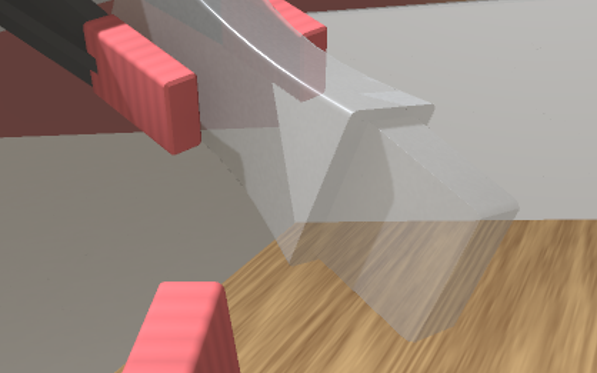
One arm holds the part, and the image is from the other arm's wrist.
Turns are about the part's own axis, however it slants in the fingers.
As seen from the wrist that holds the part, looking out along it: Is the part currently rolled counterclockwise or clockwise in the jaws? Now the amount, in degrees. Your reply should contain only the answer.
counterclockwise, 18.1°

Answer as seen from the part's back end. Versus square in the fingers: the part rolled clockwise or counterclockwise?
counterclockwise

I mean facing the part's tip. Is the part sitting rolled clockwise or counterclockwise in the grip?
clockwise

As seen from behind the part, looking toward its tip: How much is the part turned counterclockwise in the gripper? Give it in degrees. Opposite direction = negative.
18.1
